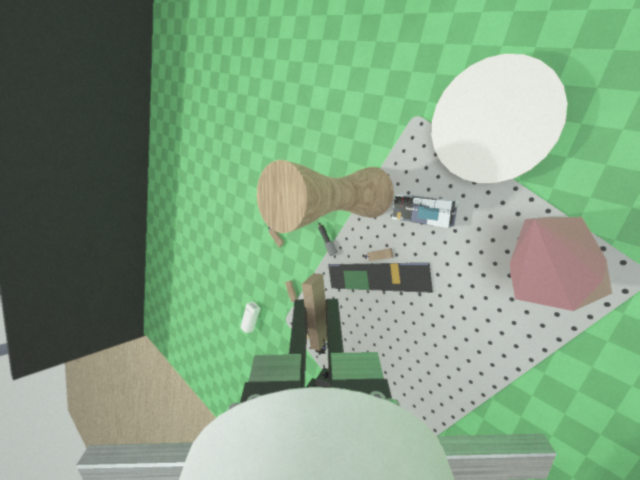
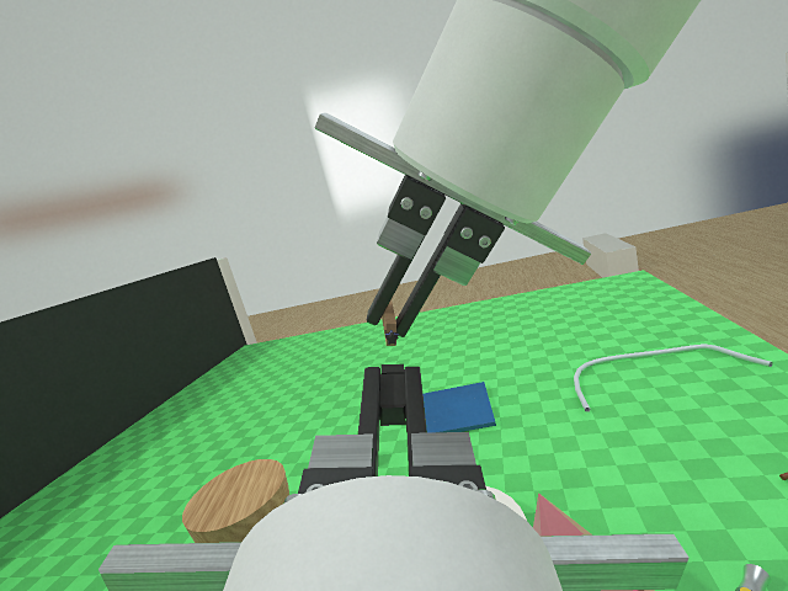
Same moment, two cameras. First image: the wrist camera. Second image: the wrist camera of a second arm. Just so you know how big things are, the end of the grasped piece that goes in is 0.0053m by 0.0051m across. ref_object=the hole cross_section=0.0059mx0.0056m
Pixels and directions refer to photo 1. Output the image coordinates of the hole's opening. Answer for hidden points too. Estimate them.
(327, 375)

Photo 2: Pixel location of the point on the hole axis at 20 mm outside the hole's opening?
(392, 345)

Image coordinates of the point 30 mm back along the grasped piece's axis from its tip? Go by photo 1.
(314, 291)

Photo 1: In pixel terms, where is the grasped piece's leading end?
(321, 352)

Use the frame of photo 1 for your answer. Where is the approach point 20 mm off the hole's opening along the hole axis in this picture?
(325, 341)

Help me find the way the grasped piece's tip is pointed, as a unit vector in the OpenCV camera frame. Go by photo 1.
[0.10, 0.95, 0.29]

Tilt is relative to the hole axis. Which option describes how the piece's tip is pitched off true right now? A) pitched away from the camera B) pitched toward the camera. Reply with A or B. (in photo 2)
B

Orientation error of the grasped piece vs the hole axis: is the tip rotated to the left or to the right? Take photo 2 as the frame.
Right

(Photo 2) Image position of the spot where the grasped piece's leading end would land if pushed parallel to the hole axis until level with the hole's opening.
(392, 363)

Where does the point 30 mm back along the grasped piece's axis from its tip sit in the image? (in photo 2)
(387, 311)

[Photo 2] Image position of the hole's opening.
(392, 373)

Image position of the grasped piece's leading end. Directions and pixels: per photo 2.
(392, 340)

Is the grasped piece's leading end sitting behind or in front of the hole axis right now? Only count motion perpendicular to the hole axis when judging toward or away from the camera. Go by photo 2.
In front

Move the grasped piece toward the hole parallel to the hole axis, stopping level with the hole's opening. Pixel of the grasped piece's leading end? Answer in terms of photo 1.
(322, 381)
